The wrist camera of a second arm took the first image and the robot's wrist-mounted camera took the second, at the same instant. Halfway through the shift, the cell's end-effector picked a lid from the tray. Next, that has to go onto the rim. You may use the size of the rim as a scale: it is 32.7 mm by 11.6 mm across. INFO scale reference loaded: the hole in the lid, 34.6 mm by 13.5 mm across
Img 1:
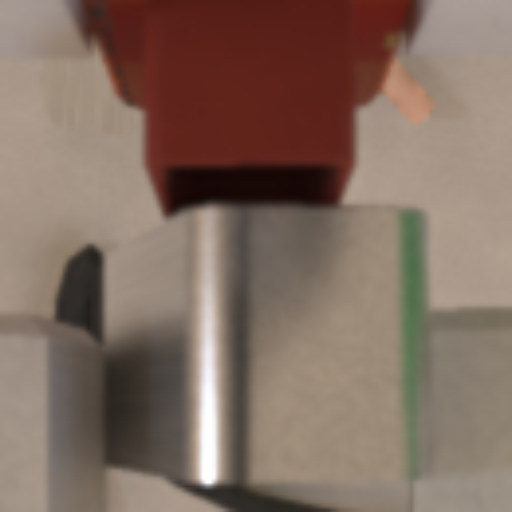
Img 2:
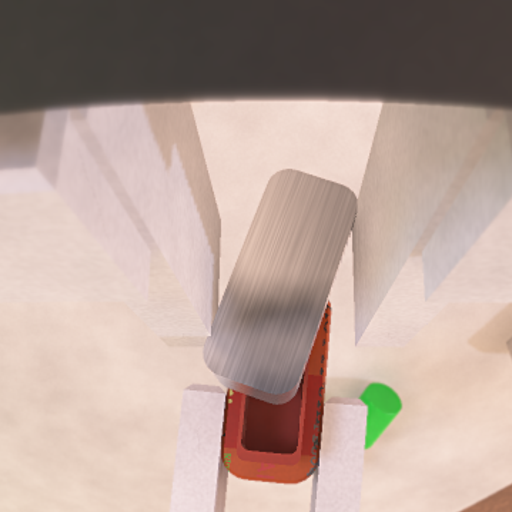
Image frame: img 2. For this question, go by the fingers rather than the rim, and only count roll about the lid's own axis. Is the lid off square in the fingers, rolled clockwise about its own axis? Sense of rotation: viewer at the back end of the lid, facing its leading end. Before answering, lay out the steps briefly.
Across its leading end, its midline runs from [243, 288] to [323, 315]
Square in the fingers, that would run from [240, 302] to [325, 302]
So it's rolled about 19° clockwise
Answer: Yes
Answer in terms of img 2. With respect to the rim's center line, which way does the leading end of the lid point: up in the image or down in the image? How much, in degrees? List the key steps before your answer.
Leading end at [283, 302]
10 mm back along its center line: [283, 287]
If it were straight, that would be at [282, 287]
The difference has a component of 0.6 px up in the image
At about 5.68 px/mm, that's 0.6 / 5.68 = 0.1 mm
Its back end leans asin(0.1 / 10) = 1° that way, so its leading end points down in the image
Answer: Down, 1 deg
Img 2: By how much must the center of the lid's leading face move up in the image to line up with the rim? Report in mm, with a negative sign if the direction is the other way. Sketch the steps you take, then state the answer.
Leading end at [283, 302], rim at [276, 373]
Gap along the axis ≈ 0.6 mm
Pushed straight on, it lands at [283, 303]
Its miss has a component of 70.7 px up in the image
Scale that way ≈ 5.34 px/mm
Offset = 70.7 / 5.34 = 13.2 mm
Answer: -13.2
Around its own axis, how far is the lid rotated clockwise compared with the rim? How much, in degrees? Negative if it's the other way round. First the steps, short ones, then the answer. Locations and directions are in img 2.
Across its leading end, its midline runs from [243, 288] to [323, 315]
Matched to the rim, that would run from [241, 298] to [325, 306]
So it's rolled about 14° clockwise
Answer: 14
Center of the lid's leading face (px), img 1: [249, 234]
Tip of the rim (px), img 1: [249, 200]
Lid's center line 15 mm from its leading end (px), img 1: [249, 447]
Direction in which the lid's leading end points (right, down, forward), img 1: [0.00, -0.97, 0.26]
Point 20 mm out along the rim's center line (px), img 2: [274, 355]
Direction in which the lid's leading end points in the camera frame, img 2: [-0.01, 0.24, 0.97]
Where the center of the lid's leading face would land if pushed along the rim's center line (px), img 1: [249, 225]
